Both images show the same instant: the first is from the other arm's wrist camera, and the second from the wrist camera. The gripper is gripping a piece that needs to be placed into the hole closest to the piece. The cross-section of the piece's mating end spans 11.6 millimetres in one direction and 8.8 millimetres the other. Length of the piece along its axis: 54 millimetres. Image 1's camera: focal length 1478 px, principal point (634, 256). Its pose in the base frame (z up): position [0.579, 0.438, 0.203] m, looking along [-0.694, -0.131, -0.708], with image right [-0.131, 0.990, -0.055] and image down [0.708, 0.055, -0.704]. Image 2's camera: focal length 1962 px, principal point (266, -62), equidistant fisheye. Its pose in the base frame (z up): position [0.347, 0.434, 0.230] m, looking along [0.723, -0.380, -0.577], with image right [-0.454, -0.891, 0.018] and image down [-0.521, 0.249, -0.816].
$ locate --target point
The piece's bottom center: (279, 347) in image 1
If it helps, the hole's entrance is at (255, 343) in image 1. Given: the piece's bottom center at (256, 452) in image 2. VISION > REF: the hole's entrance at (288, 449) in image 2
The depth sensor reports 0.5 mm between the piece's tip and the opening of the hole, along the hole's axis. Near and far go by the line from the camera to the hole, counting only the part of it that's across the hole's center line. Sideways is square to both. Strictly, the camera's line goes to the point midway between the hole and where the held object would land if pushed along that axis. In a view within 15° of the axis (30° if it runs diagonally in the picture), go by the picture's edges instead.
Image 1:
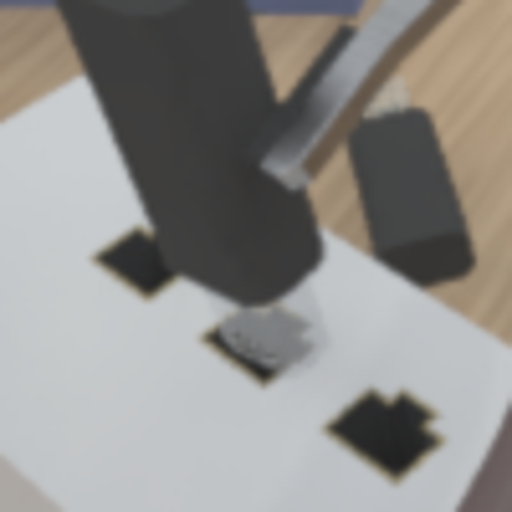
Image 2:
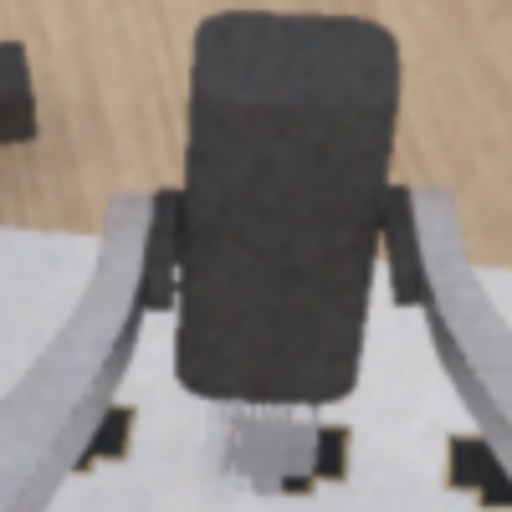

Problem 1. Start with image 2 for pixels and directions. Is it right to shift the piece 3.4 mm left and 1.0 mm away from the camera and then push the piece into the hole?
Not yet. That move goes the wrong way. Swing the piece's top 3° left, pivoting on its bottom. Roll it 6° clockwise, as seen from its top. Move the piece 3.4 mm right and 1.0 mm away from the camera. Then guide it straight in.
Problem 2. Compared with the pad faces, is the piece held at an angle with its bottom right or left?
left
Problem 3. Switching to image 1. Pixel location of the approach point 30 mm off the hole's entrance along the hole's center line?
(191, 162)
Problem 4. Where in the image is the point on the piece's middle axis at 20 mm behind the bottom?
(235, 227)
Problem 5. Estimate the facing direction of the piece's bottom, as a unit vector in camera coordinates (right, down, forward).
[0.09, 0.73, 0.68]
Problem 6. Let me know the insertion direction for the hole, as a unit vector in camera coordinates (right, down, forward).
[0.06, 0.70, 0.71]
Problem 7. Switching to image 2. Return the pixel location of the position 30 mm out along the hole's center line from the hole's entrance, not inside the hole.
(296, 249)
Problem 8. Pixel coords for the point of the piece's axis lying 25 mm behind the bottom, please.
(273, 290)
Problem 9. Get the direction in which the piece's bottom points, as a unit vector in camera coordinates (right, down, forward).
[-0.07, 0.81, 0.58]
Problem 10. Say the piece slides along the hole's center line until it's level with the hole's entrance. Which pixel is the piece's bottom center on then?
(256, 455)
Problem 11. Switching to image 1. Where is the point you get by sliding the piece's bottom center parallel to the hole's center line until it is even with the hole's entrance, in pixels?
(280, 349)
